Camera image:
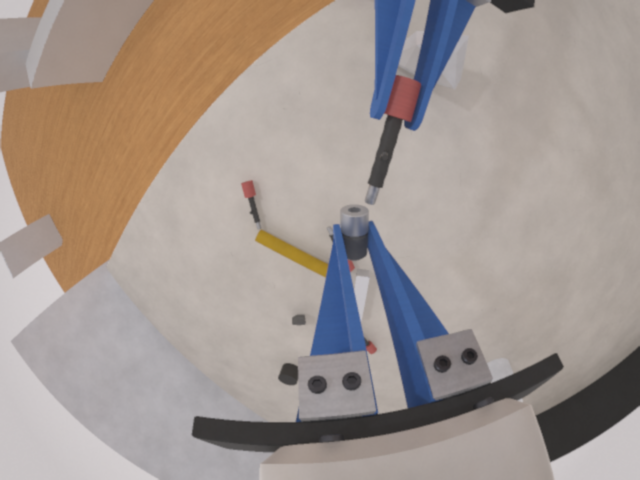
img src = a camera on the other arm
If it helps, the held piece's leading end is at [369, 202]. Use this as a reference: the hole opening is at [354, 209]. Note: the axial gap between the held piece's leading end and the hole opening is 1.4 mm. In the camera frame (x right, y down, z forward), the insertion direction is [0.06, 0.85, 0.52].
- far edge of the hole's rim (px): [354, 207]
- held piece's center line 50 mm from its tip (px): [401, 92]
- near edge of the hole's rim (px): [354, 212]
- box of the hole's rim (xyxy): [347, 207, 361, 212]
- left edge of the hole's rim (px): [347, 209]
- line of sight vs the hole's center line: 65 degrees
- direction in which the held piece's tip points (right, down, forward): [-0.21, 0.84, 0.50]
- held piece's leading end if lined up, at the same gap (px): [354, 206]
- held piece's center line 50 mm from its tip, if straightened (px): [369, 87]
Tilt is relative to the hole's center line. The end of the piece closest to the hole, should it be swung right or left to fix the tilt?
It should be swung right.
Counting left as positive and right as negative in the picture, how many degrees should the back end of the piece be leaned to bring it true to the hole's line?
15°
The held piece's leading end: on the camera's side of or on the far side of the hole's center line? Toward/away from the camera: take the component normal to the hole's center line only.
far side
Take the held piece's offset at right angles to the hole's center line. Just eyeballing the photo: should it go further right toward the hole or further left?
It should go further left.
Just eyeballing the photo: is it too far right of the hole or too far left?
It's too far right.
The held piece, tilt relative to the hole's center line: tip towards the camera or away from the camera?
towards
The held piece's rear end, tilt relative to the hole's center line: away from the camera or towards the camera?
away
